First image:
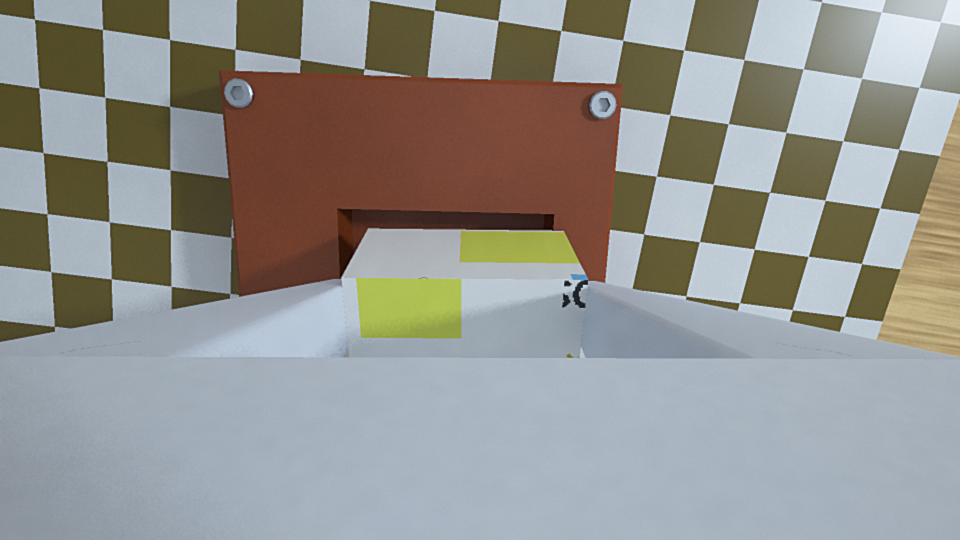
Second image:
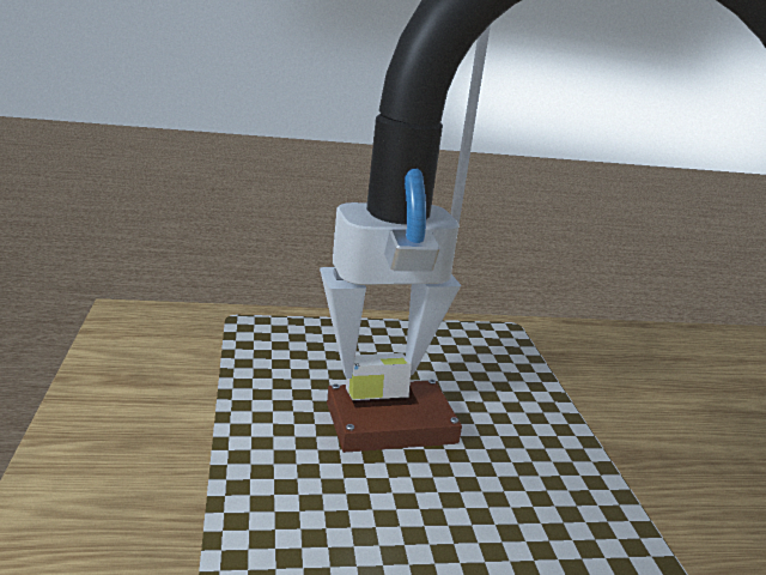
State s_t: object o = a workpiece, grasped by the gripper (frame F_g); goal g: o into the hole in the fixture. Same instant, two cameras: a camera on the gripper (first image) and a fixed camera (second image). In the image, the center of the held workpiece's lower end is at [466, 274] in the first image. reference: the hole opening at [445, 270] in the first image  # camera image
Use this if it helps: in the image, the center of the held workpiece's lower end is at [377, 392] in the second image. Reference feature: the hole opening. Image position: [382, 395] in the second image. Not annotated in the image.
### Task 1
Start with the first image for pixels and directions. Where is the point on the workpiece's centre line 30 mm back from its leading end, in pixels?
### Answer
[465, 330]
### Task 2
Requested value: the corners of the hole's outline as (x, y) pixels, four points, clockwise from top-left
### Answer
[337, 208], [554, 214], [547, 328], [341, 324]
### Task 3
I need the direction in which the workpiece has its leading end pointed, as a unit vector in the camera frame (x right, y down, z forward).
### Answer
[-0.02, -0.40, 0.92]
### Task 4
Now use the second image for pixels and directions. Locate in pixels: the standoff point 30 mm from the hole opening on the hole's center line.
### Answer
[386, 366]
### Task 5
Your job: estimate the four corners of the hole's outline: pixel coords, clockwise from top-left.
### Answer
[346, 387], [408, 384], [419, 404], [354, 407]
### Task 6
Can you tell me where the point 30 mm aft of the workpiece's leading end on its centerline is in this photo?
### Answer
[379, 360]
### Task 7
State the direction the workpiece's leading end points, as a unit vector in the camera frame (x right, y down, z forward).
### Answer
[-0.06, 0.96, 0.27]
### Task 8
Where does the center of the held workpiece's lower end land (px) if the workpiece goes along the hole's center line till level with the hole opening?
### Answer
[376, 395]
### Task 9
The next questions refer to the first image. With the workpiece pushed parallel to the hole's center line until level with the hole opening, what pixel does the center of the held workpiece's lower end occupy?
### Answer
[466, 271]
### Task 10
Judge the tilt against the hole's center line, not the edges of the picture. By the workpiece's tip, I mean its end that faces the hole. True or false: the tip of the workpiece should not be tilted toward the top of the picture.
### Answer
True
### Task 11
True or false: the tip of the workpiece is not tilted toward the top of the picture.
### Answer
False
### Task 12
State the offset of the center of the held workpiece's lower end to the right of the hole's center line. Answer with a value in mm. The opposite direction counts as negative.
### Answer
5.5
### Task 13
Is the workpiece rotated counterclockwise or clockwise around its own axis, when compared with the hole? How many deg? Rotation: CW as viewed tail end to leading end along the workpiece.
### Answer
counterclockwise, 1°
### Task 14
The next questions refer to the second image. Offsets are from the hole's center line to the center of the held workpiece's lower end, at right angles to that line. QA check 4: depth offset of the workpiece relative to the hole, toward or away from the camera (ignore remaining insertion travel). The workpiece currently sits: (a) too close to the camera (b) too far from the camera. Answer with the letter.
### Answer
a
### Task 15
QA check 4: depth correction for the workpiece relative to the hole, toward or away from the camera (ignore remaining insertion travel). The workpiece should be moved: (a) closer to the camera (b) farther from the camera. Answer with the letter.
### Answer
b
